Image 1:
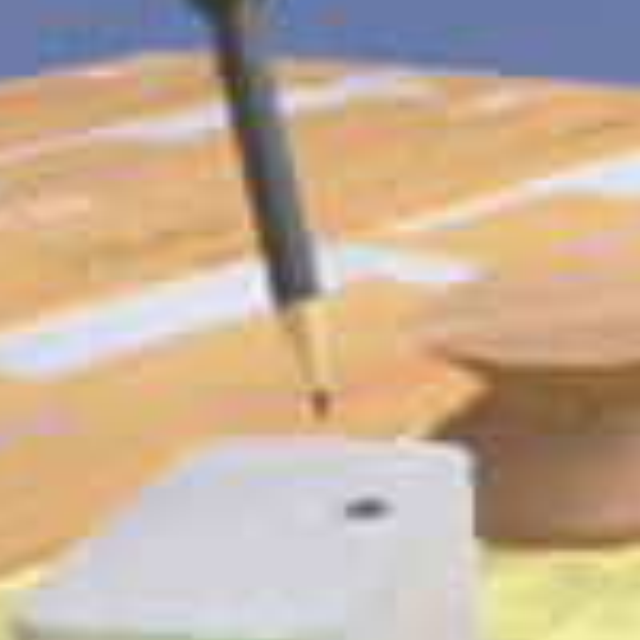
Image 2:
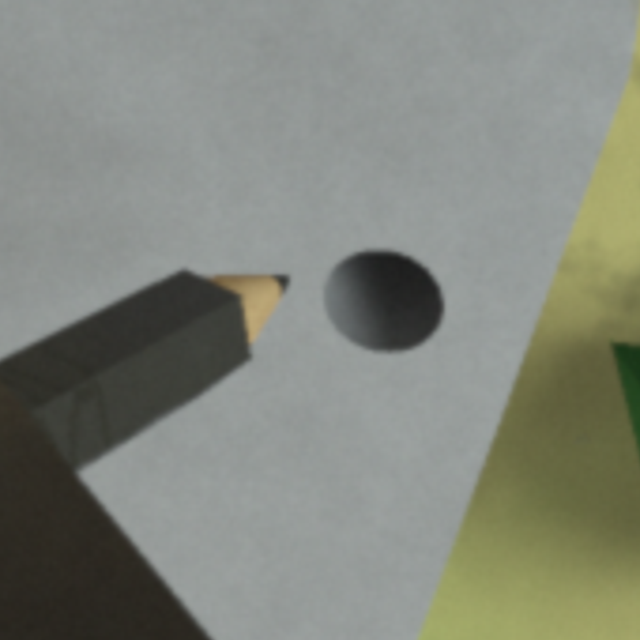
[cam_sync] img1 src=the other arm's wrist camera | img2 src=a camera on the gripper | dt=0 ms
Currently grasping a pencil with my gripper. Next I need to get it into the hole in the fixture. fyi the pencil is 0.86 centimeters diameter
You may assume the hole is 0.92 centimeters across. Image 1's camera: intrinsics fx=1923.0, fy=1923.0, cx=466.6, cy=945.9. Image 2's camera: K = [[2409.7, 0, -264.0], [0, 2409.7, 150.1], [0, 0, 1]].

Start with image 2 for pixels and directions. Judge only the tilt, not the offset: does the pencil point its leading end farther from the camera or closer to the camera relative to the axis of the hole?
farther
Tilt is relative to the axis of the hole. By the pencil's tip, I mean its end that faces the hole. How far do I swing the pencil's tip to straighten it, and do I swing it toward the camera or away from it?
13°, toward the camera
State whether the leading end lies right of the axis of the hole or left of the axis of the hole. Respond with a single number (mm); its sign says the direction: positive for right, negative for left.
-7.3
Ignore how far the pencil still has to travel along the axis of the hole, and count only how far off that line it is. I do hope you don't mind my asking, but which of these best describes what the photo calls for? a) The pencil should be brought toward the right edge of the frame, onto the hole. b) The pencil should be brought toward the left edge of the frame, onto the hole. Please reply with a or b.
a
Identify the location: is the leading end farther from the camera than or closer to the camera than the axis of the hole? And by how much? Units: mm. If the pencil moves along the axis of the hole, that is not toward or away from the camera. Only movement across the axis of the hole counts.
6.2 mm closer
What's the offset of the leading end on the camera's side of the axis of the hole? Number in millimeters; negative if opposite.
6.2
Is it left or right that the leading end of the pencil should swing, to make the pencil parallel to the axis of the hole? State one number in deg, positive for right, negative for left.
-13
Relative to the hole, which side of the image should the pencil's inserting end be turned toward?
Left
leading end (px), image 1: [325, 421]
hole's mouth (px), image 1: [363, 509]
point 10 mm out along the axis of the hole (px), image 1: [357, 448]
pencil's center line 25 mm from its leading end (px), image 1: [287, 259]
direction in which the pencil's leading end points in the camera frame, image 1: [0.22, 0.94, 0.27]
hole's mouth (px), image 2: [383, 301]
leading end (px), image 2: [285, 279]
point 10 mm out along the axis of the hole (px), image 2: [363, 366]
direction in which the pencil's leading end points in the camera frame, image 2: [0.52, -0.14, 0.84]
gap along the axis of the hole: 12.2 mm
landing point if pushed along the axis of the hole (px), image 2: [313, 205]
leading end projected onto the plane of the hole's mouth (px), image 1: [332, 495]
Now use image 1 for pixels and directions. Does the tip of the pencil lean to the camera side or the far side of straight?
It leans to the camera side, by 17°.
